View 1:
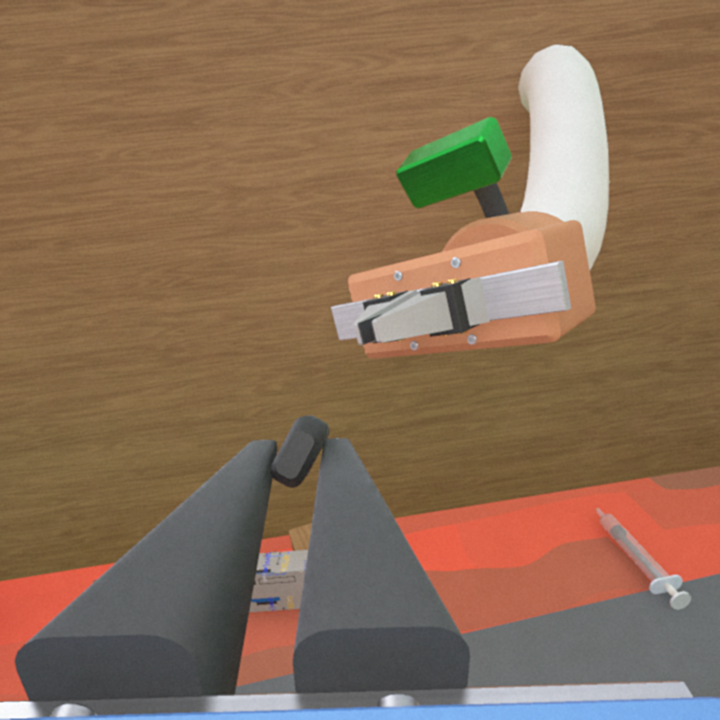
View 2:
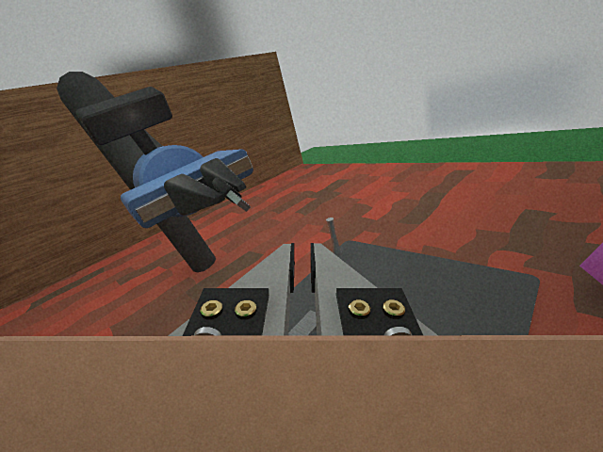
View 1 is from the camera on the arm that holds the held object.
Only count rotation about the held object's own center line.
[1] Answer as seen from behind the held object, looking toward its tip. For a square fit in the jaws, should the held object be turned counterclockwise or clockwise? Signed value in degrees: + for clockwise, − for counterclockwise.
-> -29
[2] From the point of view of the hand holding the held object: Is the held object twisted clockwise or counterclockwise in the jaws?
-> clockwise
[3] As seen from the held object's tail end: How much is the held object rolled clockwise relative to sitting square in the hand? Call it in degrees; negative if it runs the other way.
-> 29
